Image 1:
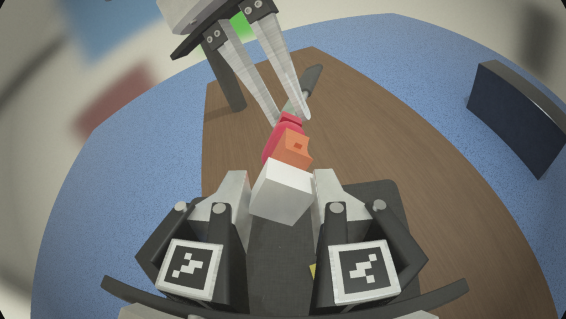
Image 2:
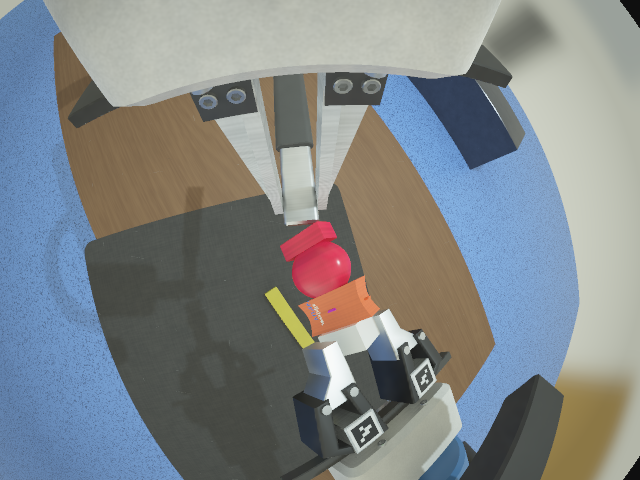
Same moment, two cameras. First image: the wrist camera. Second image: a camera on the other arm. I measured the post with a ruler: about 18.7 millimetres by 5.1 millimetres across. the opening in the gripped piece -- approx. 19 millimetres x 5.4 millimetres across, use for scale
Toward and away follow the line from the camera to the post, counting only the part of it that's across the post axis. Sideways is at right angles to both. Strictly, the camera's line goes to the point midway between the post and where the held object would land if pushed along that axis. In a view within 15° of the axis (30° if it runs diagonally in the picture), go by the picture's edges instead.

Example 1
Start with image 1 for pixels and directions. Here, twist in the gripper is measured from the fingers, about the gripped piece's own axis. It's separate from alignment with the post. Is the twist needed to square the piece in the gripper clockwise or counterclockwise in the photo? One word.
counterclockwise

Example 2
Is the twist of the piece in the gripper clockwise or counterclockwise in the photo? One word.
clockwise

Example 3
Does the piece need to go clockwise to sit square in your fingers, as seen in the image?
No

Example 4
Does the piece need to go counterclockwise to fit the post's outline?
No

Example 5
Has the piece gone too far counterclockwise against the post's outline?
Yes

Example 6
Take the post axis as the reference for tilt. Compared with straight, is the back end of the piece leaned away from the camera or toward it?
Toward the camera

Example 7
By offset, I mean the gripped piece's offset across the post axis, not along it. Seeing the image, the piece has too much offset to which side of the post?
The right

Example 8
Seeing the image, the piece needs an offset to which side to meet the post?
The left

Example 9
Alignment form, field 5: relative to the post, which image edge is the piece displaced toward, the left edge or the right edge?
Right edge

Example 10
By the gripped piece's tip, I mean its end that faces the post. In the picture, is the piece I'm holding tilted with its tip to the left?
Yes

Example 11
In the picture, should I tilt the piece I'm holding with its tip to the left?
No

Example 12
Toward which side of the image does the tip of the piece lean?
Left
